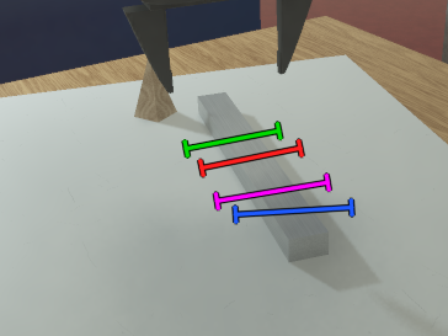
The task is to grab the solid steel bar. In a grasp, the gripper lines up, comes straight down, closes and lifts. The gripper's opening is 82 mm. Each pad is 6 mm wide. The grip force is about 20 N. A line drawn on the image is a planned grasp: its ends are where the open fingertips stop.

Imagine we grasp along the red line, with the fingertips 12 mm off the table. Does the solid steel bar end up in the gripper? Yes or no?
Yes
